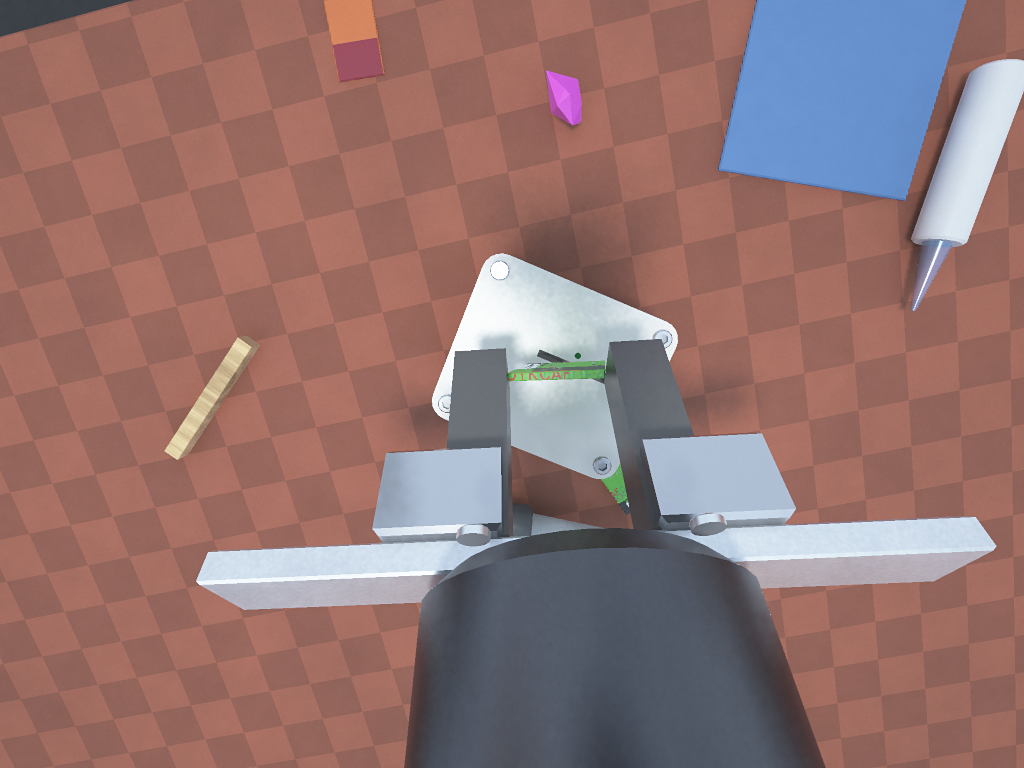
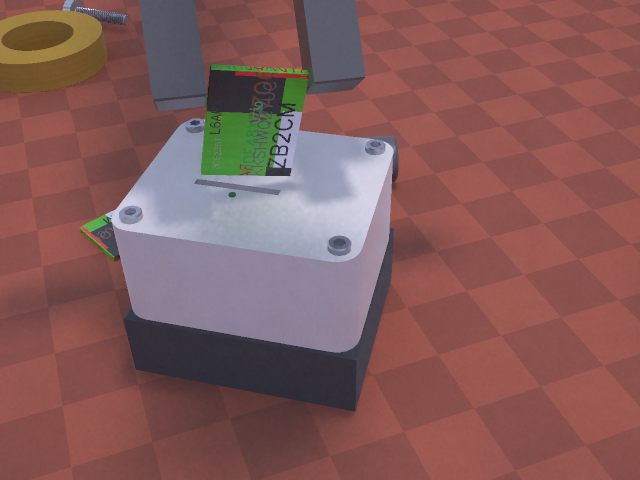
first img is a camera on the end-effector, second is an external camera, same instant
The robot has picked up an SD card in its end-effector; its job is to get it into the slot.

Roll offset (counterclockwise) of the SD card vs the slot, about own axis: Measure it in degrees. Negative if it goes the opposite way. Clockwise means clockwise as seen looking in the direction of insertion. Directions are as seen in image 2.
26
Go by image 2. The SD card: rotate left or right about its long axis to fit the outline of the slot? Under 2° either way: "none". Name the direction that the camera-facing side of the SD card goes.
left
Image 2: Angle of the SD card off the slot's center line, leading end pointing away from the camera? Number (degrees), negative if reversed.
4
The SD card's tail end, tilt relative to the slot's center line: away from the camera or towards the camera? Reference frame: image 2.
towards
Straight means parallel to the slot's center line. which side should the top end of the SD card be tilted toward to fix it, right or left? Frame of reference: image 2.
left
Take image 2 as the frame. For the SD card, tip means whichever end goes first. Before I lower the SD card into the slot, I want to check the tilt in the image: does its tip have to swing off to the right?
Yes
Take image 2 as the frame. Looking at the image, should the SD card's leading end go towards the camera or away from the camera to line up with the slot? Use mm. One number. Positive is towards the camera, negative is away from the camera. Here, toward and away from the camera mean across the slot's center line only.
-1.3
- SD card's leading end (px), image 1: [566, 365]
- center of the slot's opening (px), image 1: [572, 367]
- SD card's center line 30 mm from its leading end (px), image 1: [555, 374]
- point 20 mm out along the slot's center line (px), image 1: [580, 378]
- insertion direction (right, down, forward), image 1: [0.01, -0.19, 0.98]
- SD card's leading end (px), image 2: [245, 173]
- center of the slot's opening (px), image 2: [237, 186]
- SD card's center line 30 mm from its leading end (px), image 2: [259, 76]
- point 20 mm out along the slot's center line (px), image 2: [230, 123]
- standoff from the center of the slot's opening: 5.0 mm
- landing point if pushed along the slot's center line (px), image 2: [247, 188]
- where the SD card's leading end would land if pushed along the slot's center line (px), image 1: [564, 363]
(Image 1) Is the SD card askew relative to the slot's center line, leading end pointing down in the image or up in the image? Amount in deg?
down, 4°
